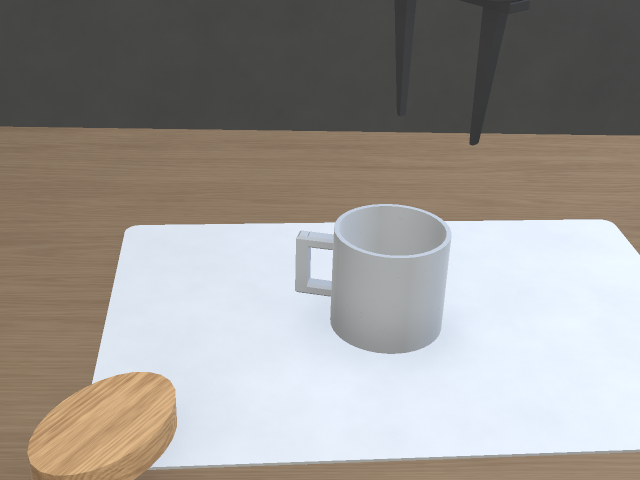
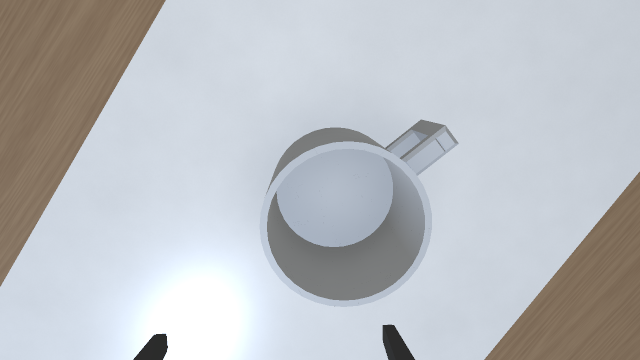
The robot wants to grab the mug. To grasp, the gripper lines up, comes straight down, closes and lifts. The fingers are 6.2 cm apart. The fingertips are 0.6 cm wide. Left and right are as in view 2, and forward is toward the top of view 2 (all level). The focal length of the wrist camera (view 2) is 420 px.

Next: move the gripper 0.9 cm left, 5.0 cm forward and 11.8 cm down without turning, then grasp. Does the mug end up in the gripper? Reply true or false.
false
